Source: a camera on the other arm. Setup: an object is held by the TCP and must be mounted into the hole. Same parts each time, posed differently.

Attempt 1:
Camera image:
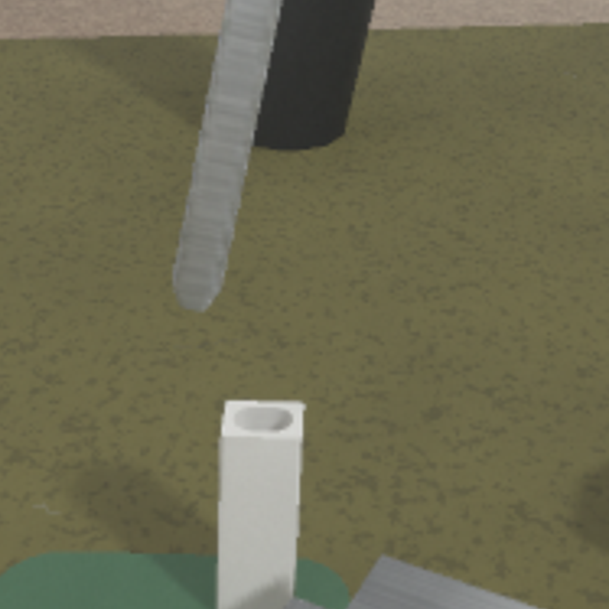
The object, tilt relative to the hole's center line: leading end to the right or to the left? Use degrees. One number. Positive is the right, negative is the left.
-9.2

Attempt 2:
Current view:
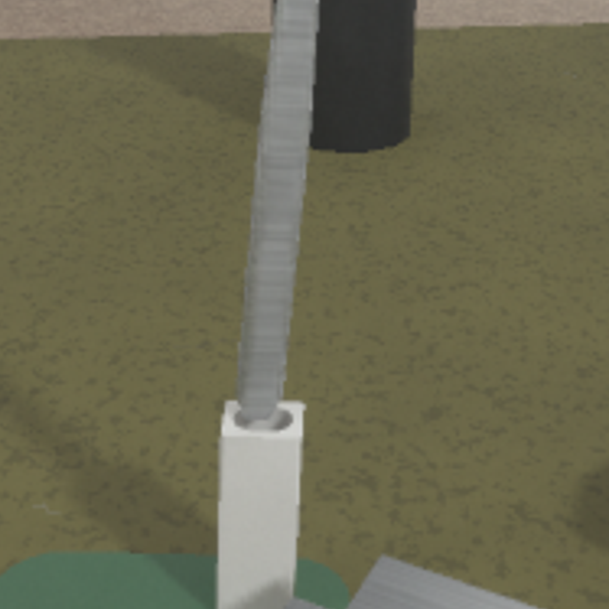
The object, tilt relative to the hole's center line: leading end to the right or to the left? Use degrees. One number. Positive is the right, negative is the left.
-3.0

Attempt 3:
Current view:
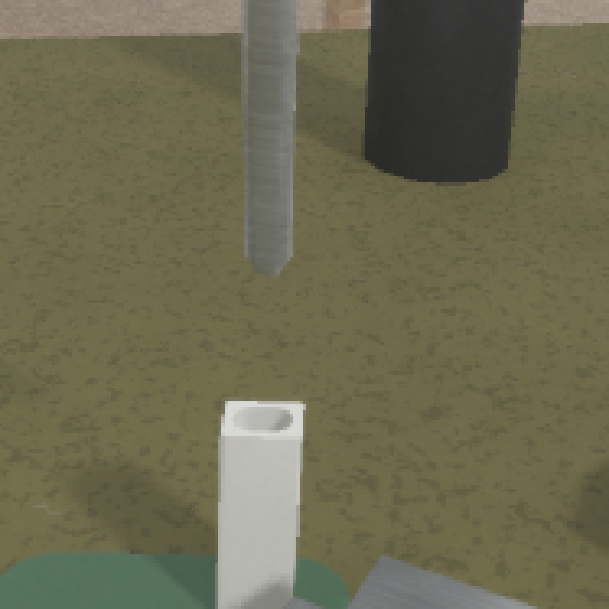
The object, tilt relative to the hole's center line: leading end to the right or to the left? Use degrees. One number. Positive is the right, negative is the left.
1.1

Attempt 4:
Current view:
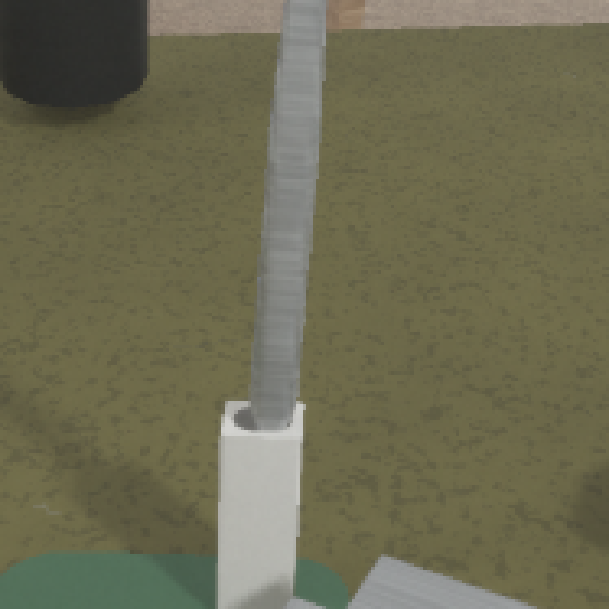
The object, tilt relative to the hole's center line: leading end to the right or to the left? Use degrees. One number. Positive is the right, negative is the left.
-2.0

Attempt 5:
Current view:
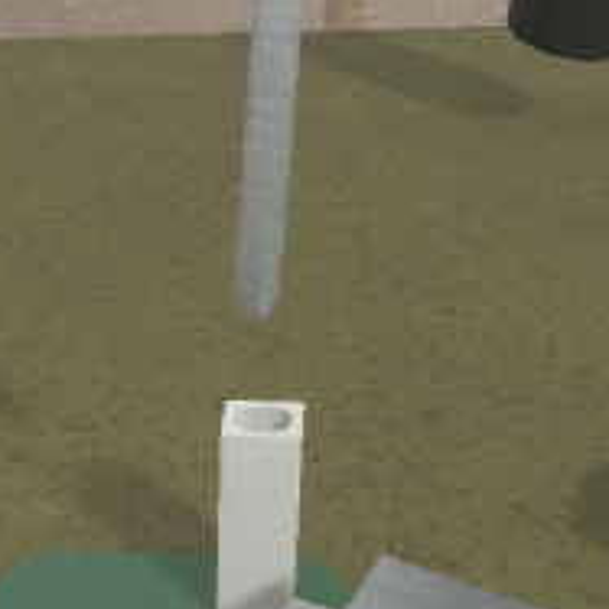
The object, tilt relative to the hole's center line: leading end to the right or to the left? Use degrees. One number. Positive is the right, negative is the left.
-2.3

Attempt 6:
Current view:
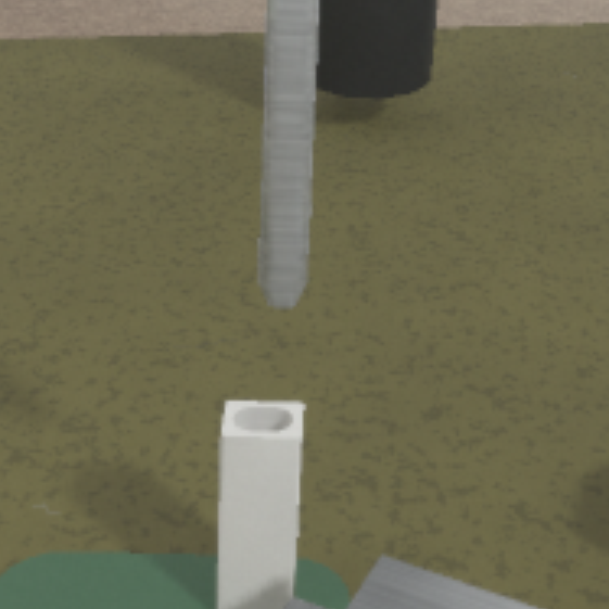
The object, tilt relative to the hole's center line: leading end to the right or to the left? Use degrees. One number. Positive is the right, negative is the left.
0.4

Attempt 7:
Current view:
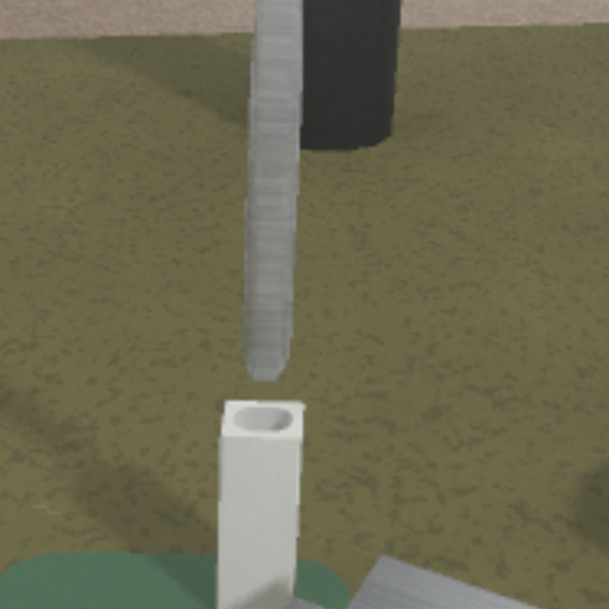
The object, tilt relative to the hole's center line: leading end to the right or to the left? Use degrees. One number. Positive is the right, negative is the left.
0.0

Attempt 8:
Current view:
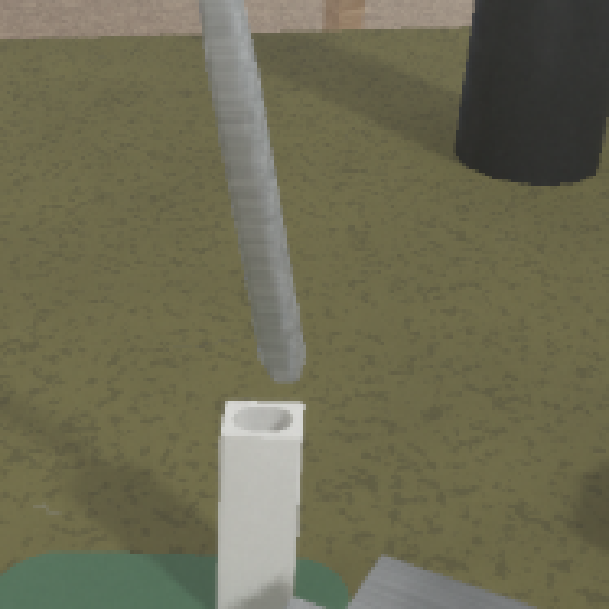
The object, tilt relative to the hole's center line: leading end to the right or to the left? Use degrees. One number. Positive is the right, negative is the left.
10.9
